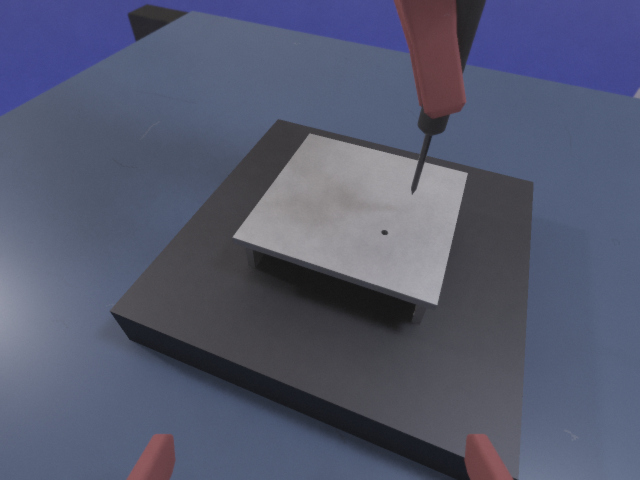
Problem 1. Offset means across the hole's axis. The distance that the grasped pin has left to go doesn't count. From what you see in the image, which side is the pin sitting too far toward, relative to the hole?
The right

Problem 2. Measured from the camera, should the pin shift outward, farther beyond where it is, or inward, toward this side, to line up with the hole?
Inward

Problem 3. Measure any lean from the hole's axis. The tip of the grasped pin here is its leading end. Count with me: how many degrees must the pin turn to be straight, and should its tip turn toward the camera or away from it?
3.8 degrees, toward the camera.

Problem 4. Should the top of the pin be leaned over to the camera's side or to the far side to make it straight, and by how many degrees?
To the far side, 3.8 degrees.
